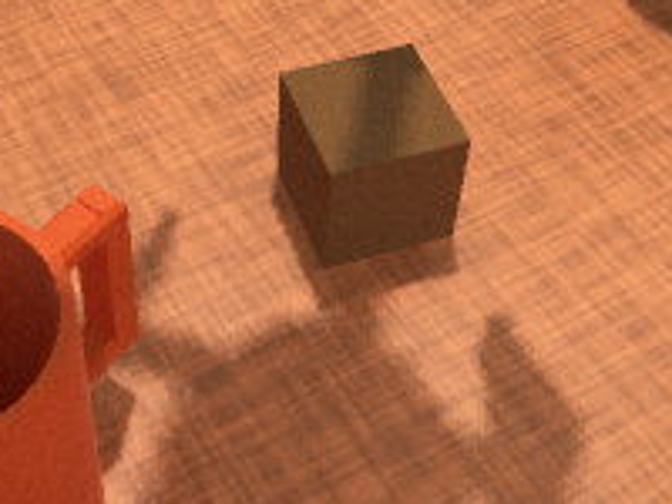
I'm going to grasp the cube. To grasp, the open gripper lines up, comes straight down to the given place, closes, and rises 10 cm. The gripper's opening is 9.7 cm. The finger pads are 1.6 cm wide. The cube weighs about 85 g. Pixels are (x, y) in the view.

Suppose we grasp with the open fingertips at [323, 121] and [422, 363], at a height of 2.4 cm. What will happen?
A finger hits the cube on the way in.
